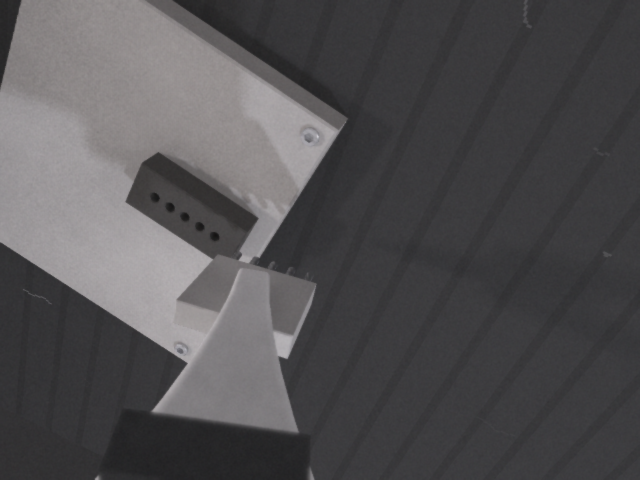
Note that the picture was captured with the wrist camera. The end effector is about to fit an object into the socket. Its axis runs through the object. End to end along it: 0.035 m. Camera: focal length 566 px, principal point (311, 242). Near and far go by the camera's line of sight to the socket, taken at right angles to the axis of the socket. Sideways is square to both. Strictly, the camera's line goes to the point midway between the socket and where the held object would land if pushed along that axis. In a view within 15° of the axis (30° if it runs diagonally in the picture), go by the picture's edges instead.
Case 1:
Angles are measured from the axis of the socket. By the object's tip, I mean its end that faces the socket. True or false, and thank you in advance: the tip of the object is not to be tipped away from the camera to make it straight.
True
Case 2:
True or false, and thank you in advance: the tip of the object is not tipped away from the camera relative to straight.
False
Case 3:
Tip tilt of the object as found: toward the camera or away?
As found, the tip is tilted 6.9° away from the camera.
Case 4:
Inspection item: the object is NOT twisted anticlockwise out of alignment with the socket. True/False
False
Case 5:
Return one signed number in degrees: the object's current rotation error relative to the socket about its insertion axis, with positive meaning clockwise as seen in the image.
-19.0
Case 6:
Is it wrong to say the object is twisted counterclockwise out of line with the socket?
No
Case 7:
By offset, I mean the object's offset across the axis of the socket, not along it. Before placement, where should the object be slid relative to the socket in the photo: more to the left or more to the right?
It should be slid more to the left.
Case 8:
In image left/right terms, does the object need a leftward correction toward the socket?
Yes
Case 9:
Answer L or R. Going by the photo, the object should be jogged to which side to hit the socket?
L
